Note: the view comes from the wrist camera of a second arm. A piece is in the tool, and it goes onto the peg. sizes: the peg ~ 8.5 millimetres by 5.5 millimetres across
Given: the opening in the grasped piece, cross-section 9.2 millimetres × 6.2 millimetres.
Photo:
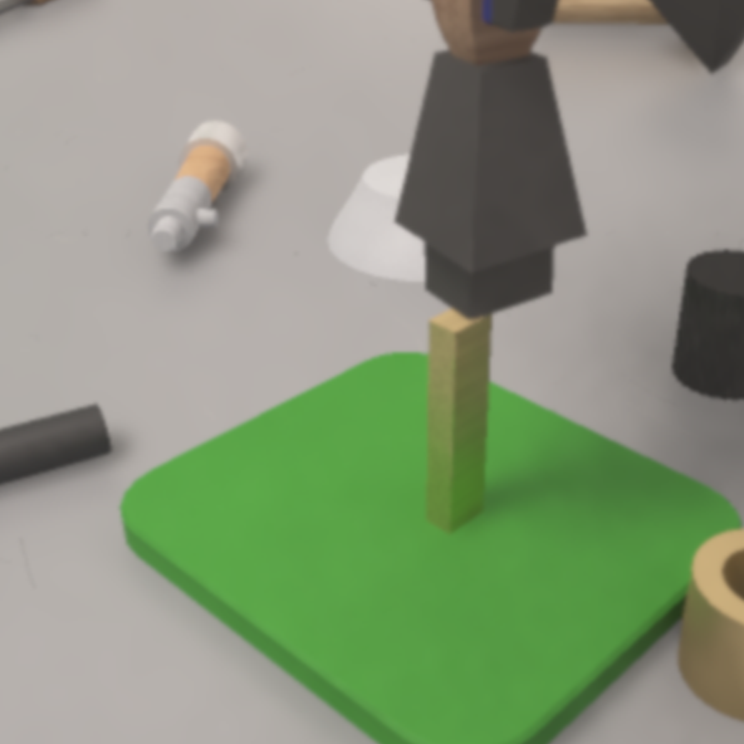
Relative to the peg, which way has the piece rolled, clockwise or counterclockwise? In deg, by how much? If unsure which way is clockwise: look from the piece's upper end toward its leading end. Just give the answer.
Clockwise, 14.2 degrees
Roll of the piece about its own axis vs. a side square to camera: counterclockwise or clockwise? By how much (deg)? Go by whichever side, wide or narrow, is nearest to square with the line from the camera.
Counterclockwise, 35.5 degrees
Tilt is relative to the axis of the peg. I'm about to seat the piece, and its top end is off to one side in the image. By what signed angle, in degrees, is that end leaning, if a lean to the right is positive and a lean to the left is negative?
-1.9°
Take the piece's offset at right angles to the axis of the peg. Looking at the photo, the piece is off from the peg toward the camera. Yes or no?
Yes
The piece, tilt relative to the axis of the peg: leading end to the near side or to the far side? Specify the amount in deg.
Far side, 0.8 degrees
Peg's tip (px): (460, 316)
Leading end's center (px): (488, 292)
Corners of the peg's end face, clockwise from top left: (428, 320), (466, 301), (493, 312), (455, 332)
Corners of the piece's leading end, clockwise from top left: (422, 290), (506, 263), (555, 293), (469, 323)
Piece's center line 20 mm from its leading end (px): (489, 160)
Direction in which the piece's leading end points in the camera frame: [0.01, 0.84, 0.54]
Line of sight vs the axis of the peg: 61.7 degrees
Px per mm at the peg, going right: 6.7
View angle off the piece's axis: 62.1 degrees
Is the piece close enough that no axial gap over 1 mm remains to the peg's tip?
No
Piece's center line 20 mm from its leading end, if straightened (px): (494, 159)
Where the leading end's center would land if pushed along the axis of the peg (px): (487, 330)
